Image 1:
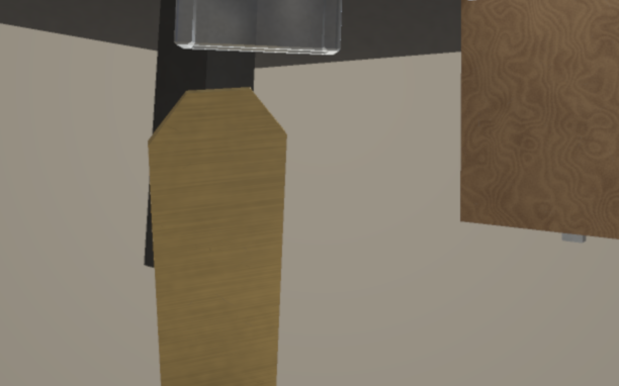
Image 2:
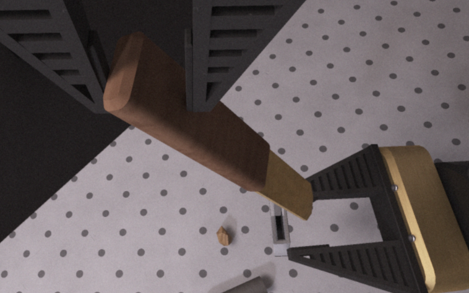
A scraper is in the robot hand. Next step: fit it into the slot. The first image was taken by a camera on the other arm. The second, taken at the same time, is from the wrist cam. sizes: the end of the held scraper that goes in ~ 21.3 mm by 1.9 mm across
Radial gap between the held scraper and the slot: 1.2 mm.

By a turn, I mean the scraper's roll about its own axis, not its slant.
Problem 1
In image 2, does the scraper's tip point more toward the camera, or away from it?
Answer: Away

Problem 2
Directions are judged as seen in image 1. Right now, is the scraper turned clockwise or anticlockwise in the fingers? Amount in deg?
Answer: 13° anticlockwise

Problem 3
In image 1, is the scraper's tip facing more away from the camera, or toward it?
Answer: Toward
